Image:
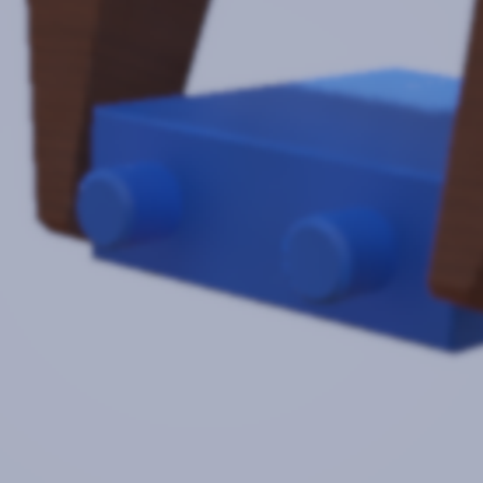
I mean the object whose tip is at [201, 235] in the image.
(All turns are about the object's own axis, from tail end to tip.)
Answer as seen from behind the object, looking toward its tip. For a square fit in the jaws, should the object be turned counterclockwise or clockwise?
Clockwise
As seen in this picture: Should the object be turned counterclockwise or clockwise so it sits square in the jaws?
Counterclockwise
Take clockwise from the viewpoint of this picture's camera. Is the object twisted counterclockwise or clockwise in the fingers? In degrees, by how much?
Clockwise, 4°
